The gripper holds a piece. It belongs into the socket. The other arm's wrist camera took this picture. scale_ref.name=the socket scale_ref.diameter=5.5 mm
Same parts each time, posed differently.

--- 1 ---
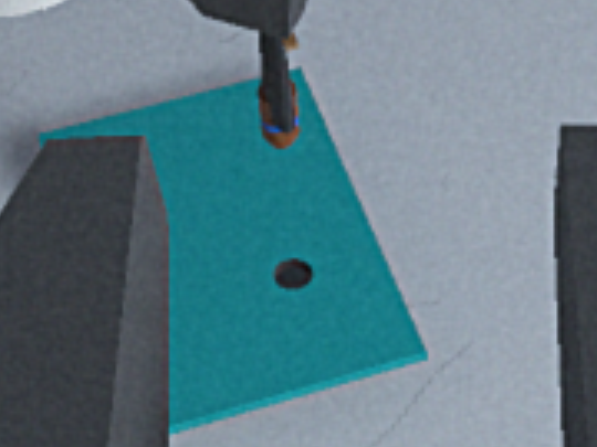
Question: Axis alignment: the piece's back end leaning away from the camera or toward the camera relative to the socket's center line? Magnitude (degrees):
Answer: 0°
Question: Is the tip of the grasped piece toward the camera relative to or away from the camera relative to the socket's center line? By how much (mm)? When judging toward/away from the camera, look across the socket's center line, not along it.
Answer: 0 mm
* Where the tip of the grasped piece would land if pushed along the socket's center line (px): (293, 274)
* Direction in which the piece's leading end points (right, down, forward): [0.00, 0.63, 0.78]
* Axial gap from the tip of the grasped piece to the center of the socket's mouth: 28 mm

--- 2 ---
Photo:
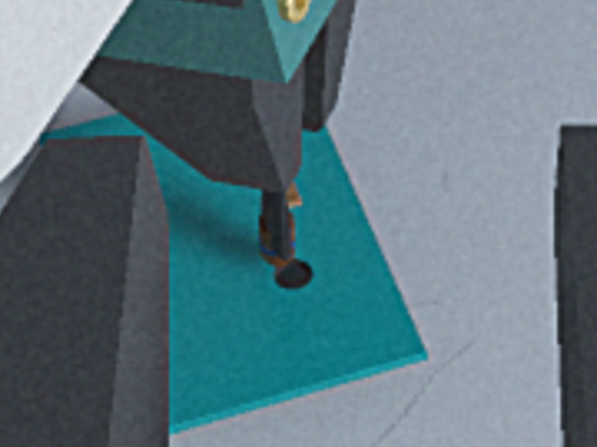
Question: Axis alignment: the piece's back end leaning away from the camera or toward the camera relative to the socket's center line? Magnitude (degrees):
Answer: Toward, 5°
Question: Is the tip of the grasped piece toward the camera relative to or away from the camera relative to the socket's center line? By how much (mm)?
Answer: Away, 2 mm
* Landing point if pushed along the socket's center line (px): (278, 263)
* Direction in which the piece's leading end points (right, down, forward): [-0.04, 0.56, 0.83]
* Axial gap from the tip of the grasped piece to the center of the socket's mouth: 1 mm

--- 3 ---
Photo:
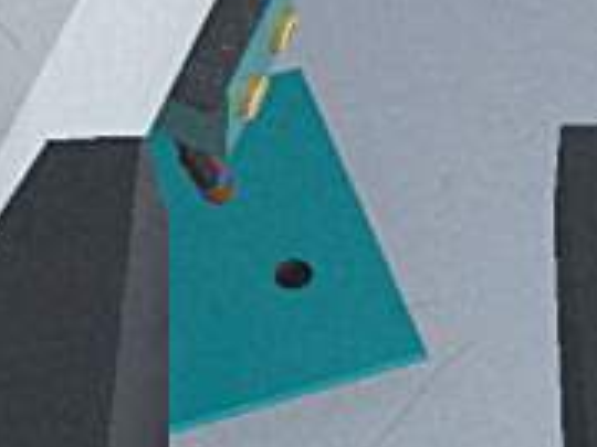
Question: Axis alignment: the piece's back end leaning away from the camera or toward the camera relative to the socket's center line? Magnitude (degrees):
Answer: Away, 3°
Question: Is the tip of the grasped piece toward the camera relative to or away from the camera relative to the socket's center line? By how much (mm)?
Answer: Away, 4 mm
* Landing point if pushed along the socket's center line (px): (229, 255)
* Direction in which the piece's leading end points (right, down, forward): [0.31, 0.61, 0.73]
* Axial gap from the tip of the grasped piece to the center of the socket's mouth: 13 mm

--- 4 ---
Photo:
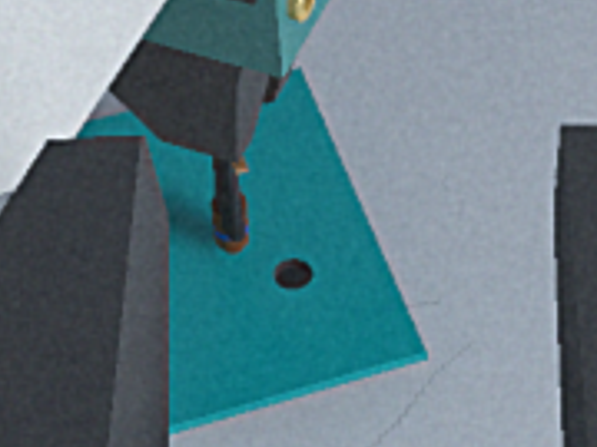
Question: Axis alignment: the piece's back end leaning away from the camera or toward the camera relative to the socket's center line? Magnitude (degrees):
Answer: Away, 1°
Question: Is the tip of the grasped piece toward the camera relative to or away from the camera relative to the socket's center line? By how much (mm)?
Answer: Away, 6 mm
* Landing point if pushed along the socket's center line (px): (232, 246)
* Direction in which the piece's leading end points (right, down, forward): [-0.02, 0.64, 0.77]
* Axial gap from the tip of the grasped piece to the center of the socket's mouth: 0 mm

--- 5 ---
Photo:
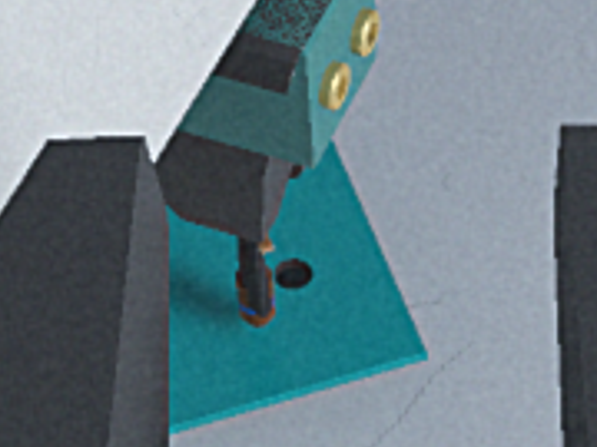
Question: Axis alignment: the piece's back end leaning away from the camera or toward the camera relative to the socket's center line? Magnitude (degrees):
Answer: 0°
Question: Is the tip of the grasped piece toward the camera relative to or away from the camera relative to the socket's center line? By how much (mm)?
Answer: Toward, 9 mm
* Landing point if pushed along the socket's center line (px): (259, 329)
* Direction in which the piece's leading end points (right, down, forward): [0.00, 0.63, 0.78]
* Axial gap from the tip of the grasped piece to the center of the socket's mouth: 3 mm

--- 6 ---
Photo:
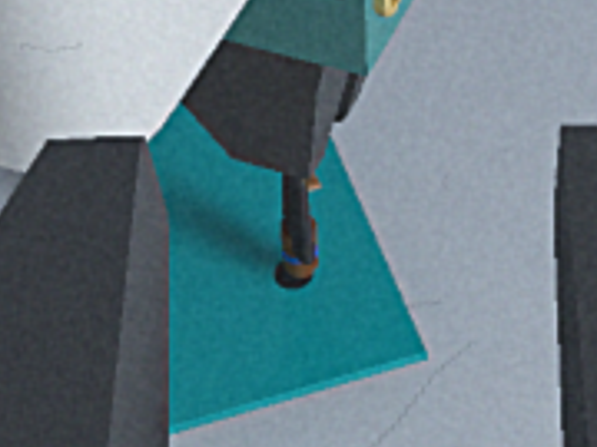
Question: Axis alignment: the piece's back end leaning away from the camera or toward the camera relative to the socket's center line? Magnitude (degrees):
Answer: Away, 3°
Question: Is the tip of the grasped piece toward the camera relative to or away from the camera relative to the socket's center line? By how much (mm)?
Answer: Toward, 1 mm
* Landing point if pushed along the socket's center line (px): (302, 277)
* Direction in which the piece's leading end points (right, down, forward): [0.00, 0.67, 0.74]
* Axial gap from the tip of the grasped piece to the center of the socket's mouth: 2 mm

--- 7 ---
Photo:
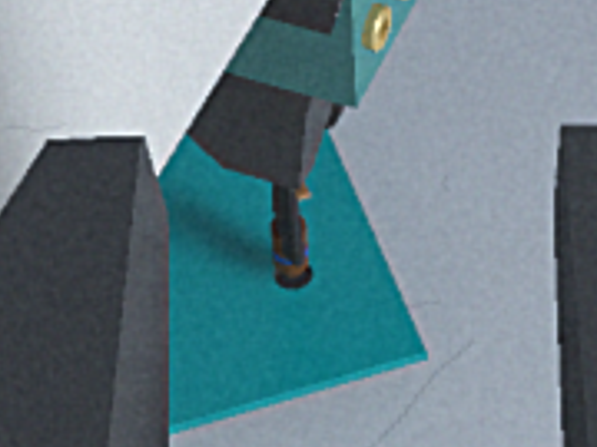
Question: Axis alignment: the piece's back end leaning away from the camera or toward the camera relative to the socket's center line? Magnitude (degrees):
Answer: 0°
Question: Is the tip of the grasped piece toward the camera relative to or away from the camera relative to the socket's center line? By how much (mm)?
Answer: 0 mm
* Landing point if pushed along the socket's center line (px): (292, 275)
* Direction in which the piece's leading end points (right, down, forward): [0.00, 0.63, 0.78]
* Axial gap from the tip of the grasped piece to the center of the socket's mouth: 2 mm

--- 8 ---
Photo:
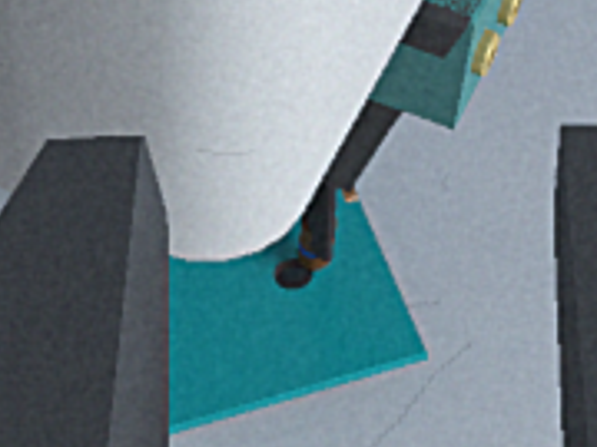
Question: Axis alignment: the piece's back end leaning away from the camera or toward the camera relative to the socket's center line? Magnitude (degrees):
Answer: Toward, 2°
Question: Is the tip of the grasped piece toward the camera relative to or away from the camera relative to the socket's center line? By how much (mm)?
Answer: Away, 1 mm
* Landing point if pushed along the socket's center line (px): (314, 265)
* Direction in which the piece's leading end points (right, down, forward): [-0.12, 0.60, 0.79]
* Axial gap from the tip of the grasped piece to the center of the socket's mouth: 1 mm
